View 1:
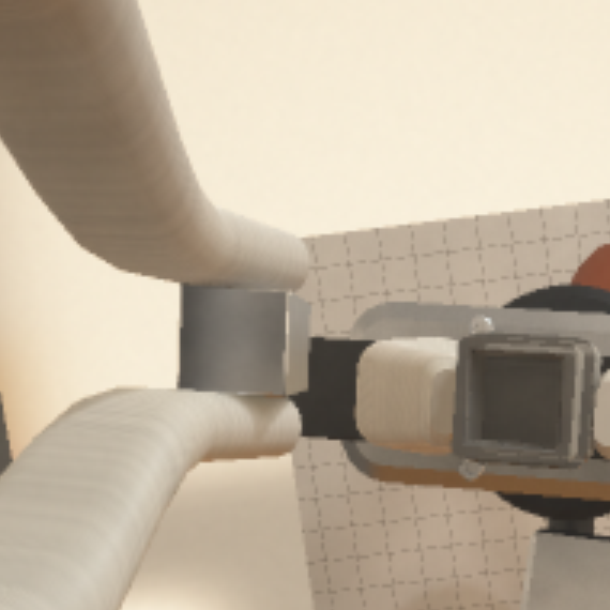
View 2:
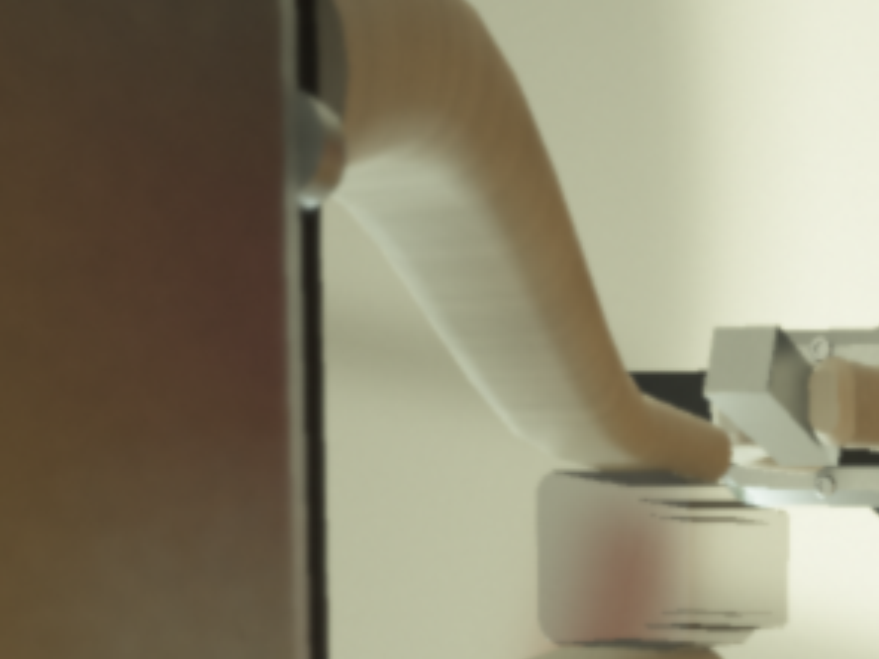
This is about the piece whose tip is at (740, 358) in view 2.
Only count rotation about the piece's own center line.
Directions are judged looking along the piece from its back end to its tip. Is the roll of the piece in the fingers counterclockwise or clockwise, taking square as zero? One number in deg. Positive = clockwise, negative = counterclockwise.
0
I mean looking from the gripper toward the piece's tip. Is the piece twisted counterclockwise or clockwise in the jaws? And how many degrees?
0°
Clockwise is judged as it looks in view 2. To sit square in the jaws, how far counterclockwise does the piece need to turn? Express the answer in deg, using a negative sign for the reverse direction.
0
